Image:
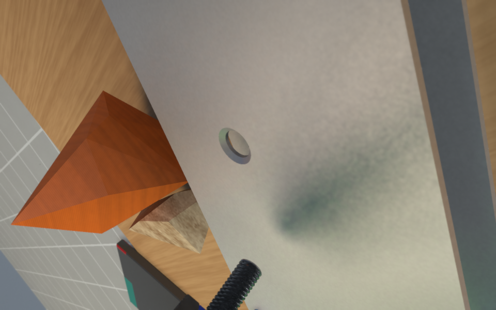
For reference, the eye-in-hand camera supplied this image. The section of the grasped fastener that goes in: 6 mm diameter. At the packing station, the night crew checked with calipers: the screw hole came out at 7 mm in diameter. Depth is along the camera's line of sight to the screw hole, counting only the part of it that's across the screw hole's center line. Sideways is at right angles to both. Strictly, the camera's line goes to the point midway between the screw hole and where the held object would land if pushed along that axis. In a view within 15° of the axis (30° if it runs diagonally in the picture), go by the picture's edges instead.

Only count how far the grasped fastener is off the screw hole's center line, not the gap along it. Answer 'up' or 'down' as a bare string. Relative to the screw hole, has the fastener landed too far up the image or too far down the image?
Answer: down
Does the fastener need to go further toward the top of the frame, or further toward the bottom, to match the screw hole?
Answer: Further toward the top
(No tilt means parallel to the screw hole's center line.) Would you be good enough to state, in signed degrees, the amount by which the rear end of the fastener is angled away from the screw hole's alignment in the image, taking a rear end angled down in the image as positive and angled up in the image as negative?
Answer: +9°
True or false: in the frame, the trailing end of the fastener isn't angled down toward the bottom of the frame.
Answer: False
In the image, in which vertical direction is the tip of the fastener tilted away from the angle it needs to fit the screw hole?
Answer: Up
